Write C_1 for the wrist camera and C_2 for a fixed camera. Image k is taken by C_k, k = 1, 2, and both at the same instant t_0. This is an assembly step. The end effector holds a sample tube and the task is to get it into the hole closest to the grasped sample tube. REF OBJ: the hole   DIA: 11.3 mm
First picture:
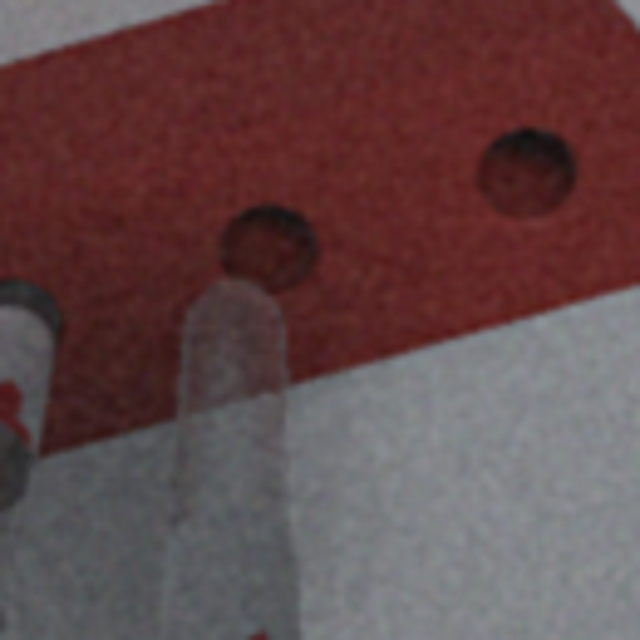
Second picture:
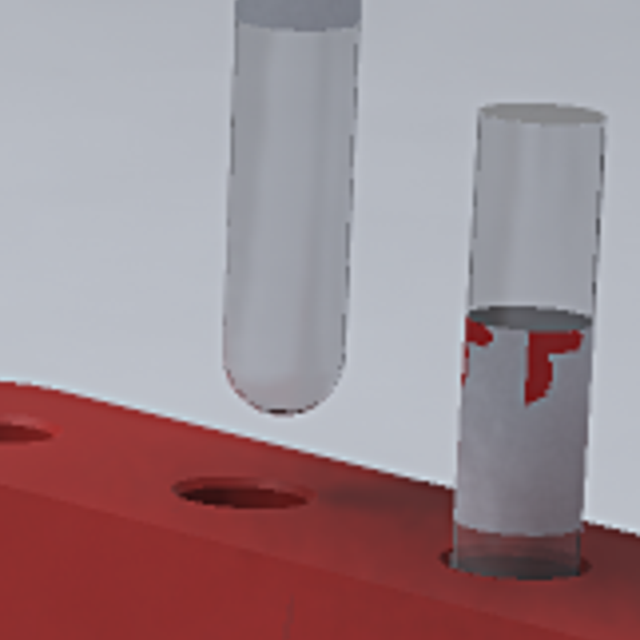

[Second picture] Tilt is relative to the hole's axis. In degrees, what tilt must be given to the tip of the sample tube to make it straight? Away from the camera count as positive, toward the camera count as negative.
-2.4°

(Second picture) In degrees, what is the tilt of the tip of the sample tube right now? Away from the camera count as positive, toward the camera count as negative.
+2.4°

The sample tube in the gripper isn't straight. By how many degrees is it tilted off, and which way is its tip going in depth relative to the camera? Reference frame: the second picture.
2.4°, tip away from the camera

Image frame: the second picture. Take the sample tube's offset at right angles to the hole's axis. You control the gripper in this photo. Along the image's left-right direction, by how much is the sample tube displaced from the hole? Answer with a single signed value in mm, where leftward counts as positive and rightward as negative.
-2.8 mm

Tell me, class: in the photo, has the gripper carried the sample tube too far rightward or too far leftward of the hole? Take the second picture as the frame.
It has carried it too far rightward.

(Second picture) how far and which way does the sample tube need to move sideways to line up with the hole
2.8 mm left

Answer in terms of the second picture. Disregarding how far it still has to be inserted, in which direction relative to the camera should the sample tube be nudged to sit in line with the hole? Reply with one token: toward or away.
away

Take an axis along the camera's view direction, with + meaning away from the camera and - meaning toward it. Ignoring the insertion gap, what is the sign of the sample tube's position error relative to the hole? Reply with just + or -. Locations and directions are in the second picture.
-

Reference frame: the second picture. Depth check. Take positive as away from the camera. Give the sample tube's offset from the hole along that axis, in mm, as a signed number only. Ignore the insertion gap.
-3.1
